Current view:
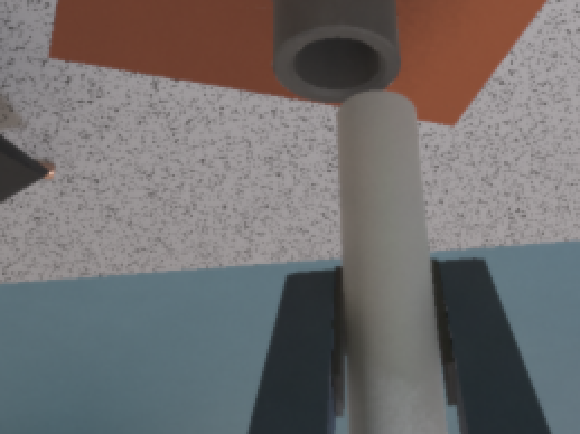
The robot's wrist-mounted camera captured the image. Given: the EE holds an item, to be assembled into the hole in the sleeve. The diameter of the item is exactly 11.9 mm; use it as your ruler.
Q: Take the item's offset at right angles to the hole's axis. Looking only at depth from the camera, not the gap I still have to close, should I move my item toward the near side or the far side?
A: Toward the near side.
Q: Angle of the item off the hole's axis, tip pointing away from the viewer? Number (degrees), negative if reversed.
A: 3
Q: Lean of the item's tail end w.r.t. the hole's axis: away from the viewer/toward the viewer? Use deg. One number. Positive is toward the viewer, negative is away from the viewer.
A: 3
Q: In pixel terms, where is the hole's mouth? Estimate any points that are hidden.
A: (337, 68)
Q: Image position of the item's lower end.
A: (376, 115)
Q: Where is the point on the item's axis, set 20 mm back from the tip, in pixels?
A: (384, 228)
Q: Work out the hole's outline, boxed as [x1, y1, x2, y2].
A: [293, 41, 381, 93]
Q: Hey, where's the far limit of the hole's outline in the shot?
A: (339, 93)
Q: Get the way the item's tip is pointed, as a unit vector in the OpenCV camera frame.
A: [-0.14, -0.79, 0.60]
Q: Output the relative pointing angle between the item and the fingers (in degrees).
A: 32
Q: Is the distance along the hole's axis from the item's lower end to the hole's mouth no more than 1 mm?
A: No
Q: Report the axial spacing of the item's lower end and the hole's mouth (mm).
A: 4
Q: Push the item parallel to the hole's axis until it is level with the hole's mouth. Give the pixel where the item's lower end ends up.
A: (375, 96)
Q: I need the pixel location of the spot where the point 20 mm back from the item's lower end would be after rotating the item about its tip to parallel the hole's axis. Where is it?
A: (383, 233)
